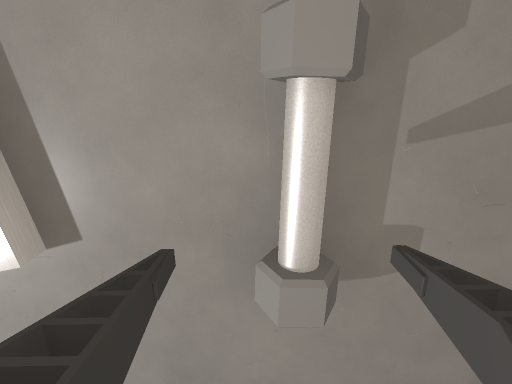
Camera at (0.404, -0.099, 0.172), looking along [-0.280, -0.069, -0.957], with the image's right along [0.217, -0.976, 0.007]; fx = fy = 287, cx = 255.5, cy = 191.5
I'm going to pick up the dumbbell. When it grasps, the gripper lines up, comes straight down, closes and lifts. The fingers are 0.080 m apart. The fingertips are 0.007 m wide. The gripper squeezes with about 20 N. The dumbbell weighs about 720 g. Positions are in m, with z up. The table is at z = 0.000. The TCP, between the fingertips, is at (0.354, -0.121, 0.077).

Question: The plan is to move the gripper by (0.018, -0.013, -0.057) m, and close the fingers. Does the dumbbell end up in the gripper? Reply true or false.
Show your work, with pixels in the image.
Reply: Open fingertips: (230, 179) and (376, 177)
Their height above the table: 0.020 m
Way in: clear.
The fingers overlap it by 0.014 m from their tips.
Width at the pads: 0.023 m
Once gripped, the pads press on it head-on.
Weight: about 720 g
Center of mass: (304, 178), 0.000 m horizontally from the middle of where it's gripped
The pads can hold that.
Answer: true

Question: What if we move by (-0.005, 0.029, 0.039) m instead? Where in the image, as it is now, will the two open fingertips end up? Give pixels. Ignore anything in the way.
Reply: (9, 333) and (344, 328)

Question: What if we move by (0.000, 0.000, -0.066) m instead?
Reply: (204, 200) and (339, 198)

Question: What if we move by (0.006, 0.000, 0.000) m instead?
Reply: (177, 242) and (396, 239)

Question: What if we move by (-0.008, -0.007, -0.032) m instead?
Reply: (205, 240) and (369, 237)
